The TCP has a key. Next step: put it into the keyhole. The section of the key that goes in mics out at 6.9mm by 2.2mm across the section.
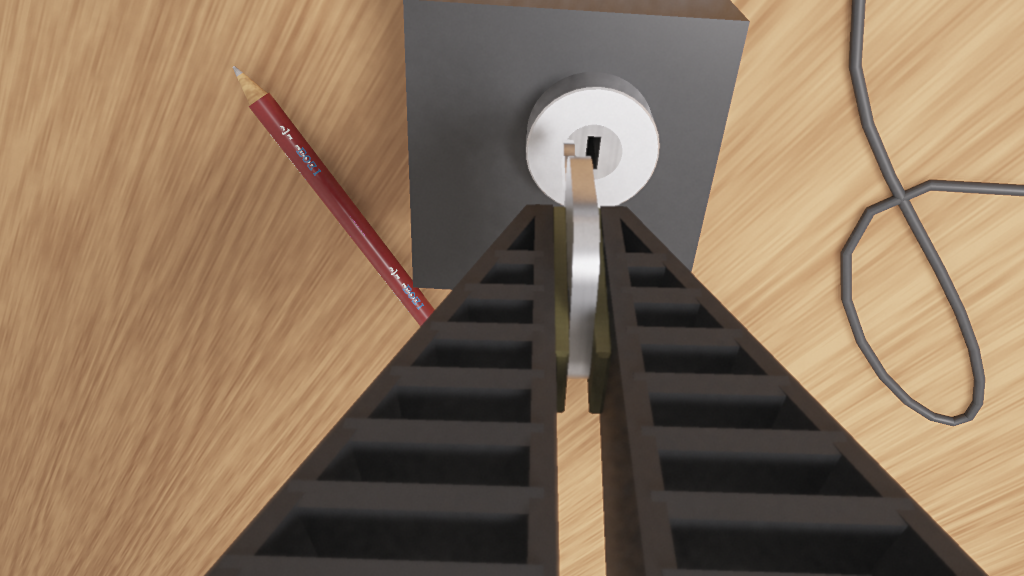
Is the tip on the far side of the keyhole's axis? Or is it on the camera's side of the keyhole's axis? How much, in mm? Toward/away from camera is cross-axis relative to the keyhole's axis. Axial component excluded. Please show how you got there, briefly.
Tip at [567, 144], keyhole at [592, 152]
Gap along the axis ≈ 11.3 mm
Pushed straight in, it lands at [565, 122]
Its miss has a component of 33.1 px towards the camera
Scale that way ≈ 4.4 px/mm
Offset = 33.1 / 4.4 = 7.5 mm
So: camera's side, 7.5 mm
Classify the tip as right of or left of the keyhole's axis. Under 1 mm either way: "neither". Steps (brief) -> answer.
Tip at [567, 144], keyhole at [592, 152]
Gap along the axis ≈ 11.3 mm
Pushed straight in, it lands at [565, 122]
Its miss has a component of 23.2 px left
Scale that way ≈ 4.72 px/mm
Offset = 23.2 / 4.72 = 4.9 mm
So: left
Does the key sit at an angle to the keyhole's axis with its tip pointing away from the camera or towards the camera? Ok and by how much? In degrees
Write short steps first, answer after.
Tip at [567, 144]
50 mm back along its center line: [579, 289]
If it were straight, that would be at [578, 288]
The difference has a component of 1.1 px away from the camera
At about 5.88 px/mm, that's 1.1 / 5.88 = 0.2 mm
Its back end leans asin(0.2 / 50) = 0° that way
So: 0°
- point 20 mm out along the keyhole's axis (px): [598, 195]
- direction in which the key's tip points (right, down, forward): [0.03, -0.57, 0.82]
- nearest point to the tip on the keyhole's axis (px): [595, 175]
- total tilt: 0°
